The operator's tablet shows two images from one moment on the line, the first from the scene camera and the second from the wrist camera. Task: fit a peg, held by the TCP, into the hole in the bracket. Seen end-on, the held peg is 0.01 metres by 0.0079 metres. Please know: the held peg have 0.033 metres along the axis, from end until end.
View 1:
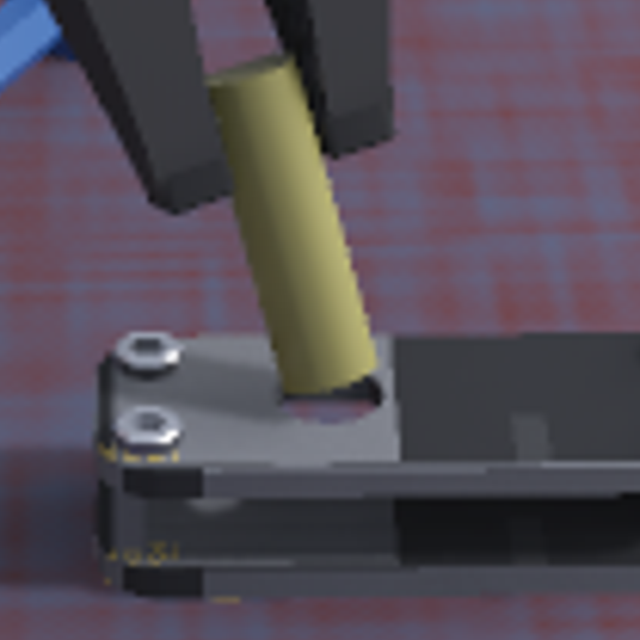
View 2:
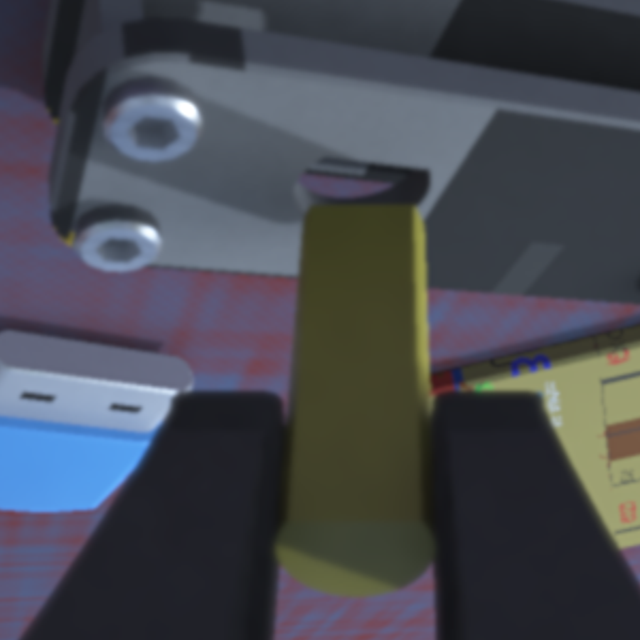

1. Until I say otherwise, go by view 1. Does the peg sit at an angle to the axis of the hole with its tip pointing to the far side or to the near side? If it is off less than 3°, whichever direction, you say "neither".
near side

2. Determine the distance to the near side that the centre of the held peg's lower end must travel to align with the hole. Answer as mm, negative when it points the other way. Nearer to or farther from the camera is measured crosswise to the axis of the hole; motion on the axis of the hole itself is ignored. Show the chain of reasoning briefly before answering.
View 1: tip at (330, 375), hole at (328, 393)
View 2: tip at (362, 233), hole at (362, 190)
Let g be the gap along the axis, d the offset away from view 1's camera, and s the offset to the right in view 1
s ≈ 0.2 mm
In view 1 it looks 1.9 mm out along the axis: 0.85 g + 0.53 d = 1.9
In view 2 it looks 3.4 mm out along the axis: 0.81 g - 0.51 d + 0.28 s = 3.4
Solving: g = 3.2 mm, d = -1.5 mm
So: -1.5

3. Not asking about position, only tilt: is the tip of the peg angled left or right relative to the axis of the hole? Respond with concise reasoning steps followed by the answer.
Tip at (330, 375)
30 mm back along its center line: (252, 96)
If it were straight, that would be at (333, 114)
The difference has a component of 81.3 px left
At about 10.16 px/mm, that's 81.3 / 10.16 = 8.0 mm
Its rear end leans asin(8.0 / 30) = 15° that way, so its tip points right
So: right

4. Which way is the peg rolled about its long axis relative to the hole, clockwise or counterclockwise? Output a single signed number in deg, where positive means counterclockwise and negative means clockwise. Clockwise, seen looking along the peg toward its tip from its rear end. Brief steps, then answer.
Across its tip, its midline runs from (285, 391) to (374, 358)
Matched to the hole, that would run from (282, 387) to (377, 363)
So it's rolled about 20° counterclockwise
So: 20
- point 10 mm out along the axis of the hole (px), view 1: (329, 310)
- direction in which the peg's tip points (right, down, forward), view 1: [0.25, 0.91, 0.34]
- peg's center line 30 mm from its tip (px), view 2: (356, 515)
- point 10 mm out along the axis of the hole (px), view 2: (381, 294)
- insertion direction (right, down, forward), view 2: [-0.15, -0.91, 0.38]
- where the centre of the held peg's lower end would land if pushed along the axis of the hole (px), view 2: (357, 201)
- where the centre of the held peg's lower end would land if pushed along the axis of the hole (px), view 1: (329, 401)

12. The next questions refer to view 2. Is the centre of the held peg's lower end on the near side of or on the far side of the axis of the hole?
far side
